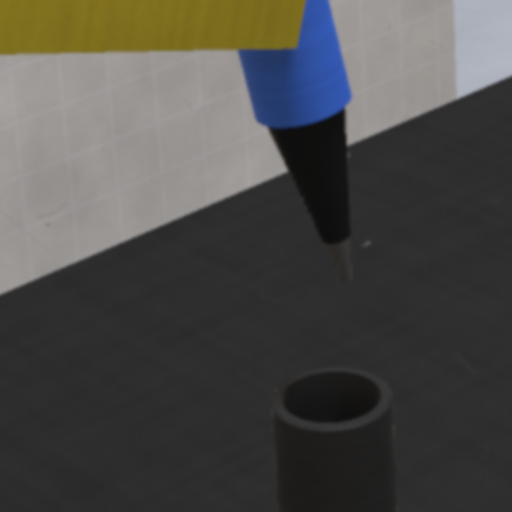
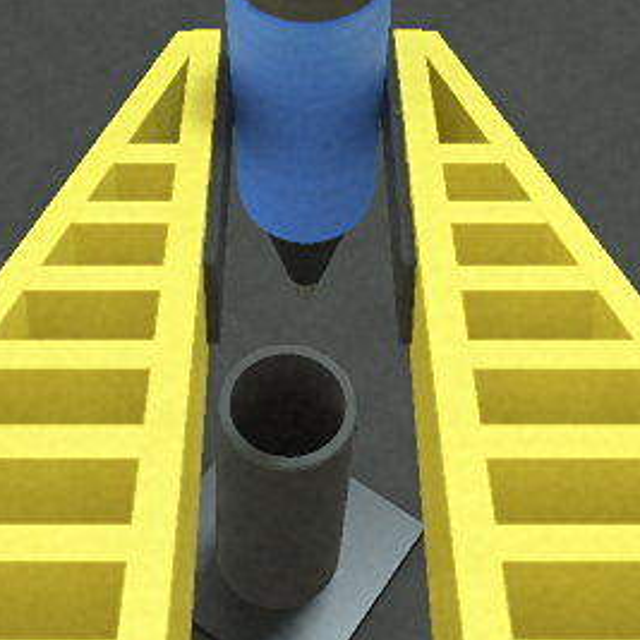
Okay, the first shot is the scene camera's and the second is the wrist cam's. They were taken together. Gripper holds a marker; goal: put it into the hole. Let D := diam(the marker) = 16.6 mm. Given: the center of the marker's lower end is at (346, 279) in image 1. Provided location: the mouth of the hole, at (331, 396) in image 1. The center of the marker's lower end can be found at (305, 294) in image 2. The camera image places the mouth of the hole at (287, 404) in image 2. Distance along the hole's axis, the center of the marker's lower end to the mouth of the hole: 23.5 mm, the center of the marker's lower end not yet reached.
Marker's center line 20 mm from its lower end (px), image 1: (320, 175)
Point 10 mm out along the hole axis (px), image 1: (328, 346)
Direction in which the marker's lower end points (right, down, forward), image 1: [0.22, 0.92, 0.33]
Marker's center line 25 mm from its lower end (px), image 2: (306, 212)
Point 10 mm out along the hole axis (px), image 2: (290, 368)
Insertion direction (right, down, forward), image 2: [-0.04, 0.68, 0.73]
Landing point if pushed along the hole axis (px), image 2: (298, 382)
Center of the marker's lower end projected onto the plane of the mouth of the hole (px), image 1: (353, 399)
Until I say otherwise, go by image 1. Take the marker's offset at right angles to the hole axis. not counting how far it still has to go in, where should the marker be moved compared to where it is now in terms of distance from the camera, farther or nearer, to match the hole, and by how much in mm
farther, 1.3 mm
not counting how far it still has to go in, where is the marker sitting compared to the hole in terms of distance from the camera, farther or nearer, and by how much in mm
nearer, 1.3 mm
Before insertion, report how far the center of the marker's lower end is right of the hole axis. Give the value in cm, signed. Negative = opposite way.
0.38
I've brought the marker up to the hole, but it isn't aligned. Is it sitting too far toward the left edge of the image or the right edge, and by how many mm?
The right edge, 3.8 mm
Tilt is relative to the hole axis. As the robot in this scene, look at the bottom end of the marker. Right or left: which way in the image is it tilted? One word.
right
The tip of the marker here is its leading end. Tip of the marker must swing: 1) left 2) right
1
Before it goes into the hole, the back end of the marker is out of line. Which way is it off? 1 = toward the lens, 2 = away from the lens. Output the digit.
2
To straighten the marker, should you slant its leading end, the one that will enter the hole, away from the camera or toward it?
away
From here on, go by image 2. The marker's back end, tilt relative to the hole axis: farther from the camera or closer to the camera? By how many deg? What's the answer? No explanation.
10° closer
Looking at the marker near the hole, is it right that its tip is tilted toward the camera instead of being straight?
No
